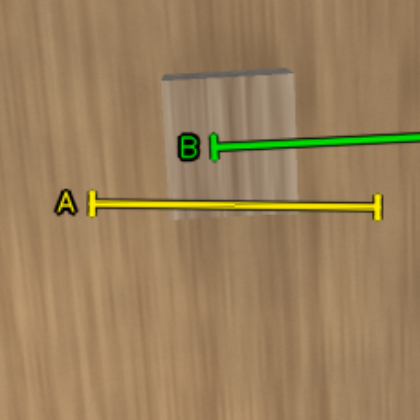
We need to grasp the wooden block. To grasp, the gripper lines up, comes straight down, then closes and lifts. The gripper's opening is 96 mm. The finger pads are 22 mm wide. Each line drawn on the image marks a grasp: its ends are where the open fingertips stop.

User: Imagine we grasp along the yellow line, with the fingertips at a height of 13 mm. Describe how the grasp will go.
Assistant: It's held firmly, and lifts cleanly.
